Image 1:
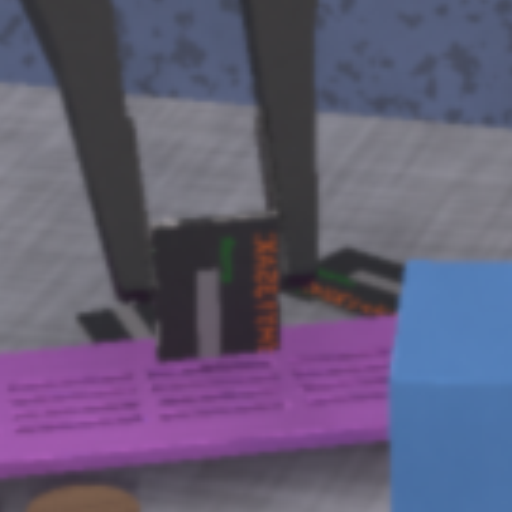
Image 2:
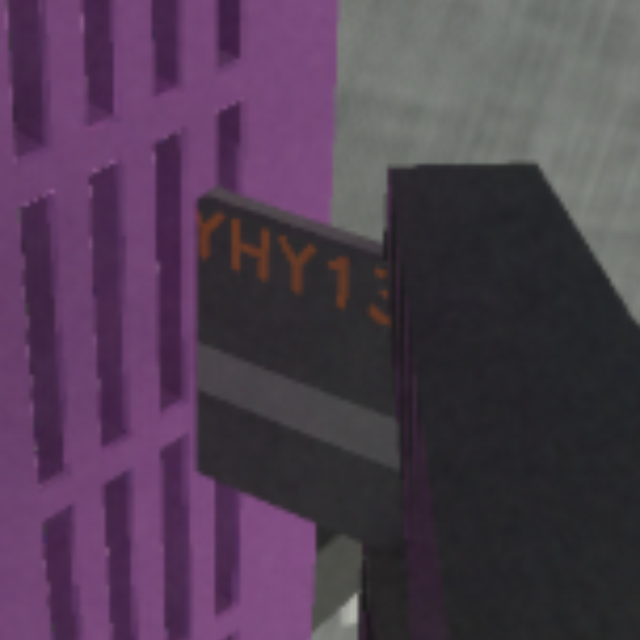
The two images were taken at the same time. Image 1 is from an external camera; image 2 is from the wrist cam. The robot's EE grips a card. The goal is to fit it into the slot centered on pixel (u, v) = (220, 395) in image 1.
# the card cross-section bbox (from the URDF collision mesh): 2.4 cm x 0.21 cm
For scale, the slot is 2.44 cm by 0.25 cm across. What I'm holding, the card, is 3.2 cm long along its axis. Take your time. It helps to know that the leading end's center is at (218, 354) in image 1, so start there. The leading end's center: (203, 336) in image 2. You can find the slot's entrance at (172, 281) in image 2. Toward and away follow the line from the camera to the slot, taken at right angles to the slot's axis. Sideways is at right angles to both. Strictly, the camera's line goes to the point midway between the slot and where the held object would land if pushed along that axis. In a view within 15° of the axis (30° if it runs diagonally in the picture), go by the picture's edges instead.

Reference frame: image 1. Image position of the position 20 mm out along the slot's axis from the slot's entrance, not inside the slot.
(216, 303)
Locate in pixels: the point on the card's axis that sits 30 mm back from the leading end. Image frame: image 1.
(215, 227)
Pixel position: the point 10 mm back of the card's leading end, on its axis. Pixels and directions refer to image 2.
(326, 384)
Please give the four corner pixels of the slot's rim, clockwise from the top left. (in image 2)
(157, 145), (183, 133), (185, 400), (163, 414)
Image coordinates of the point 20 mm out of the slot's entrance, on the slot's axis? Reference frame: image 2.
(382, 393)
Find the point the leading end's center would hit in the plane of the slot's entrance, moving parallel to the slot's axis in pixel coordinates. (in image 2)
(133, 296)
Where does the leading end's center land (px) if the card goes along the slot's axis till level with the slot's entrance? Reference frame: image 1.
(219, 386)
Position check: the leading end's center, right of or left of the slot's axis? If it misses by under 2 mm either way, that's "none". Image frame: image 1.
none
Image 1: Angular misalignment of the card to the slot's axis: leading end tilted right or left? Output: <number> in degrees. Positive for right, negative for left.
-1
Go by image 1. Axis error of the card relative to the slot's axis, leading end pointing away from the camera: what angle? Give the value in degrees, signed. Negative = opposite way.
10
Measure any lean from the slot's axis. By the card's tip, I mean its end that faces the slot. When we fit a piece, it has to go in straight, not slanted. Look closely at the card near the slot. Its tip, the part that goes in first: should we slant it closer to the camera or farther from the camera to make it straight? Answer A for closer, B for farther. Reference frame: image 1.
A
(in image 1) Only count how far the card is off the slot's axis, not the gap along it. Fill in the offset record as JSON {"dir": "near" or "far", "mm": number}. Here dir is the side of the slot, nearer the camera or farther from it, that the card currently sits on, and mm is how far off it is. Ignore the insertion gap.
{"dir": "far", "mm": 4.0}
